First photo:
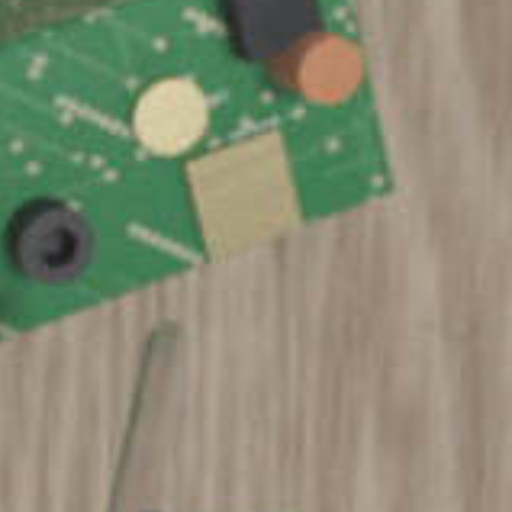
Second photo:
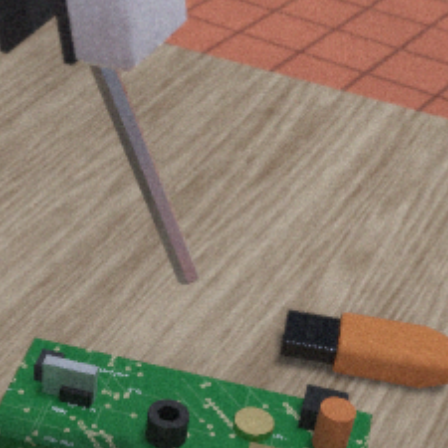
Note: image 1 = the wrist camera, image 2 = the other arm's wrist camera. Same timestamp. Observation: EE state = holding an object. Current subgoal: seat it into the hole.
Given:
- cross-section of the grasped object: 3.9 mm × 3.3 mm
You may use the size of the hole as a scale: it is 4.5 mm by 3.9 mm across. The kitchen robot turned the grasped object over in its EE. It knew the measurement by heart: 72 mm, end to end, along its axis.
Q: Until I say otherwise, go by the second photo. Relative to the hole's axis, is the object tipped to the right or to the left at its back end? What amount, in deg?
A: 24.7° left
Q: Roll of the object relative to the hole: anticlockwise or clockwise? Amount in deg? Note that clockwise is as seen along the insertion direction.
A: 18.1° clockwise
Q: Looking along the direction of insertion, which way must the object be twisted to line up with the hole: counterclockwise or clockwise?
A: counterclockwise
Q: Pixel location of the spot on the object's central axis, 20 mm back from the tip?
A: (147, 175)
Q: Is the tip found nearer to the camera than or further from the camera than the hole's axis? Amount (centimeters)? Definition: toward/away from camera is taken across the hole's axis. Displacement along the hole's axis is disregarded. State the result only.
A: 0.03 cm nearer
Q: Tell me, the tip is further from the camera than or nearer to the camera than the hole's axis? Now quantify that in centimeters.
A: 0.03 cm nearer
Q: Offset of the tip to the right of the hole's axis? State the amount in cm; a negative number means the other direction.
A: 0.06
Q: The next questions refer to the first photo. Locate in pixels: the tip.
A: (169, 337)
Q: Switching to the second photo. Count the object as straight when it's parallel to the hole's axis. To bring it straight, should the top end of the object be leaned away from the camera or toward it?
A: Lean it 2.8 degrees toward the camera.
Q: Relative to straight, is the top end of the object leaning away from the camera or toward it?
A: It leans 2.8 degrees away from the camera.
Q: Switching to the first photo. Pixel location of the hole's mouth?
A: (57, 247)
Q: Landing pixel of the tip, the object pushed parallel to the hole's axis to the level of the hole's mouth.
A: (64, 246)
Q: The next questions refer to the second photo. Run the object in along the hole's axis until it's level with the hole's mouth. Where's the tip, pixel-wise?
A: (171, 414)
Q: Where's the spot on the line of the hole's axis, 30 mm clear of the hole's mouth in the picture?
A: (185, 283)
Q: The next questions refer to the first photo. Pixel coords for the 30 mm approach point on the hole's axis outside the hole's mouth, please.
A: (157, 334)
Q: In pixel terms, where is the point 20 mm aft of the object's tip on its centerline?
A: (147, 443)
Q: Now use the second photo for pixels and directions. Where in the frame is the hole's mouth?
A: (168, 413)
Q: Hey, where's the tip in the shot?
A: (189, 279)
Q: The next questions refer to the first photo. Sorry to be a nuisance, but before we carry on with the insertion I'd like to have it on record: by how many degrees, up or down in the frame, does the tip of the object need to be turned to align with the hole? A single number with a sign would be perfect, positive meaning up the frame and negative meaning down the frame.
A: -9.0°
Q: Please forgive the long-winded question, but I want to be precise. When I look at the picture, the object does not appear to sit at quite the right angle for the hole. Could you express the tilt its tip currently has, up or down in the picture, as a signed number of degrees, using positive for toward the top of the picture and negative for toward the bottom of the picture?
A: +9.0°
